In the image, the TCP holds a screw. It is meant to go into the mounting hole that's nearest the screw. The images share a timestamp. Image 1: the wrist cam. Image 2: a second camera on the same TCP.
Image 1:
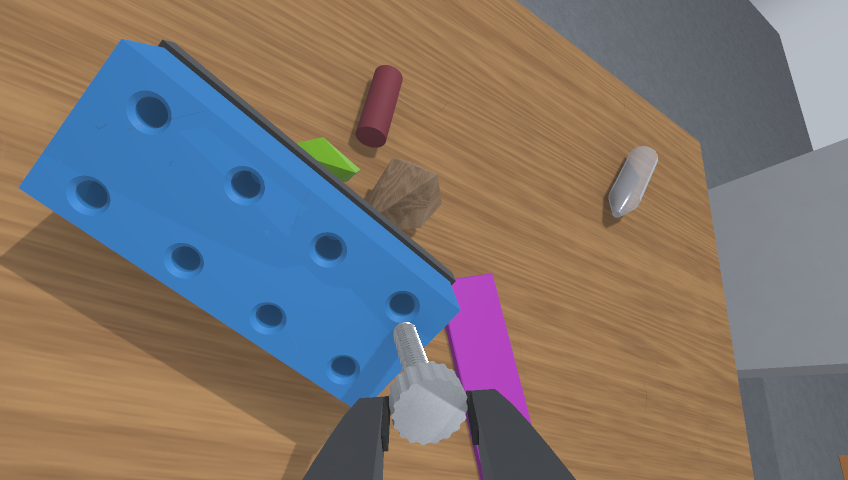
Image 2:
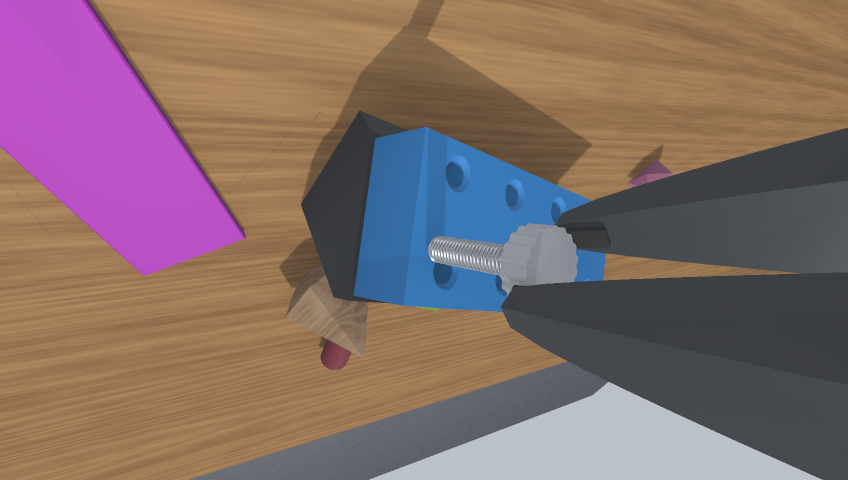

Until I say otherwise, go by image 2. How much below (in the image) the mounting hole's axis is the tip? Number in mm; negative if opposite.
-8
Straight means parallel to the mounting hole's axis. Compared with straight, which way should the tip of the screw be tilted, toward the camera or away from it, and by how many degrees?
Toward the camera, 5°
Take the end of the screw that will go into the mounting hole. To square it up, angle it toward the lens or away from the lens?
Toward the lens
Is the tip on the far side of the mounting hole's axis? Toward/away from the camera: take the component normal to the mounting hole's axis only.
No
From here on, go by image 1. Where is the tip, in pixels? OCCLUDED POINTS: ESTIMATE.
x=404, y=332
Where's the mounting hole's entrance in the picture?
x=402, y=307
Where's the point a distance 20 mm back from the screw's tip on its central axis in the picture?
x=413, y=358
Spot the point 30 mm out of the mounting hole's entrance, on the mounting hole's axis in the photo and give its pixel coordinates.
x=406, y=346
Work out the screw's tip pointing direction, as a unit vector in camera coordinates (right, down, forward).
[-0.20, -0.30, 0.93]
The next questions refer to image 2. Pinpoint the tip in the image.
x=438, y=249
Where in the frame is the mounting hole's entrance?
x=446, y=271
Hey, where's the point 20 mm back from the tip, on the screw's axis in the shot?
x=477, y=255
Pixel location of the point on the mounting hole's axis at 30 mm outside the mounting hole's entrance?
x=512, y=278
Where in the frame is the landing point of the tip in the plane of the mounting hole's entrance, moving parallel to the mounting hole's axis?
x=434, y=249
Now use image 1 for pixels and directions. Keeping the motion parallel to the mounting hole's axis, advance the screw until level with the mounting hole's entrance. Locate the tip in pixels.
x=404, y=330
